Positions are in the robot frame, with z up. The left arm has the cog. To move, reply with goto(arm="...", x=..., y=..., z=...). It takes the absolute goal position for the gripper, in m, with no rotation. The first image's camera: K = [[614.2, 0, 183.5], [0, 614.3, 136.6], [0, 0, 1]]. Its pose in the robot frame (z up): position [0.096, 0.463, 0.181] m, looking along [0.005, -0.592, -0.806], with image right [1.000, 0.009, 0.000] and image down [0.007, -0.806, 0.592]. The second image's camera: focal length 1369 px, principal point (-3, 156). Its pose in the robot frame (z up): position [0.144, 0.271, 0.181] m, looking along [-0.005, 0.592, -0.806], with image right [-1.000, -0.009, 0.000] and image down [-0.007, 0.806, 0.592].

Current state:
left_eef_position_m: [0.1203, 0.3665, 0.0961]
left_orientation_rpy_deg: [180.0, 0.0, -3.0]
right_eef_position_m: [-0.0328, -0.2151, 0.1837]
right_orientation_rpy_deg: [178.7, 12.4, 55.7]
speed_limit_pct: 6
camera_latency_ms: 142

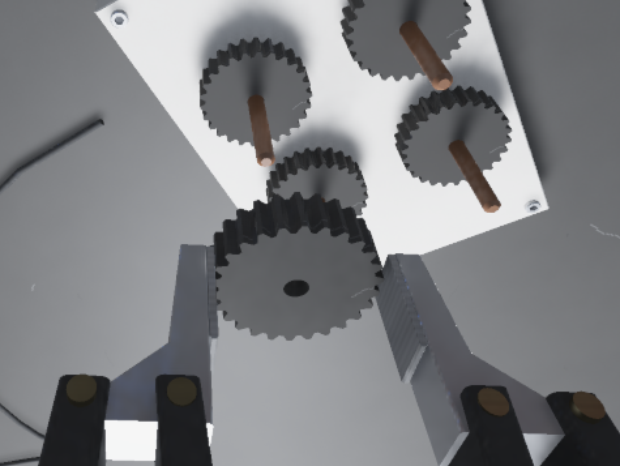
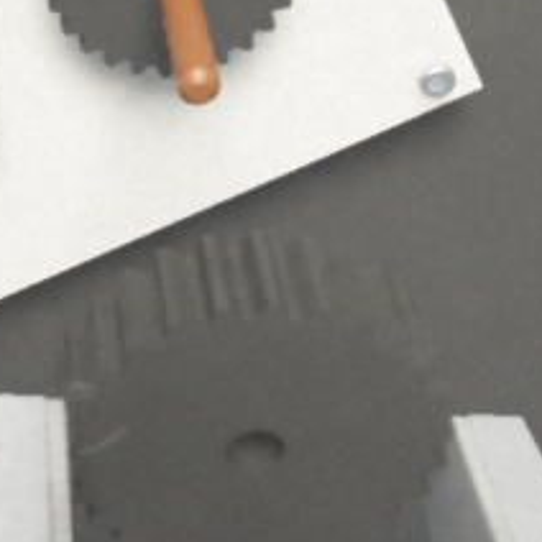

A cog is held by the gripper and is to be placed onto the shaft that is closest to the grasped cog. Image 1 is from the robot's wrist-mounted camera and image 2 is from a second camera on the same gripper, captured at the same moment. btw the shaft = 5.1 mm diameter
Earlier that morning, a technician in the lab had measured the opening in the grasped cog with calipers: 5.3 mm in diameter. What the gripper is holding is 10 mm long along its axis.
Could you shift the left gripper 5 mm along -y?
goto(arm="left", x=0.1203, y=0.3615, z=0.0961)
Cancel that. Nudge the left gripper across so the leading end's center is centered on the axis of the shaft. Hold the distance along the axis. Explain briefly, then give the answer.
Now at [0.1203, 0.3665, 0.0961]
Move by [-0.0004, -0.0059, 0.0000]
x: 0.1203 - 0.0004 = 0.1199
y: 0.3665 - 0.0059 = 0.3606
z: 0.0961 + 0.0000 = 0.0961
Final answer: goto(arm="left", x=0.1199, y=0.3606, z=0.0961)
